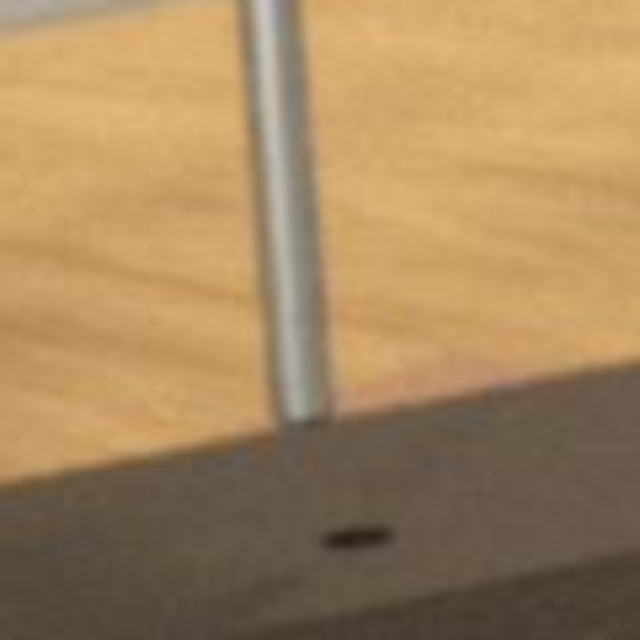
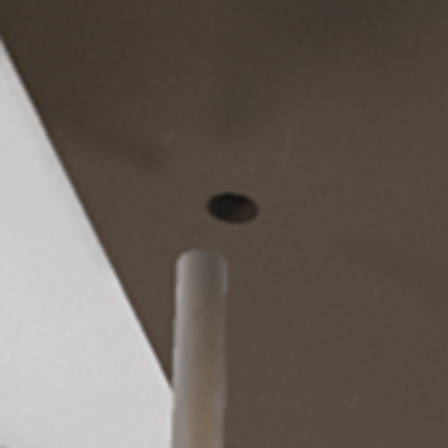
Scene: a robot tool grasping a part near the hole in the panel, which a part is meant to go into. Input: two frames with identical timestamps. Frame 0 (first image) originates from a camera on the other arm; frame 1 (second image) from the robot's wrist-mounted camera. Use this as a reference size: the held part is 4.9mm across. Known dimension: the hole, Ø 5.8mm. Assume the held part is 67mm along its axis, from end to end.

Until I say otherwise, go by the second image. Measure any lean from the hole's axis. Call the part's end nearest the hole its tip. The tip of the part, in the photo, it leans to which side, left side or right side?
left
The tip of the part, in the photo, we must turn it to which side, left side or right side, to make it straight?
right
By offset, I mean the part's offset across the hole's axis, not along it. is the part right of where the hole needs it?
no
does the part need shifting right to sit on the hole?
yes
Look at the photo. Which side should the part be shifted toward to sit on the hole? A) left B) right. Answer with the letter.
B
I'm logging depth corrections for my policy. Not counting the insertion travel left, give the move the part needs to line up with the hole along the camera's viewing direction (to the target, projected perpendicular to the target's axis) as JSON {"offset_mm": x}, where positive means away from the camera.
{"offset_mm": 3.3}
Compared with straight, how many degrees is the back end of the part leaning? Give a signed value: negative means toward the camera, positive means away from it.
+1.7°
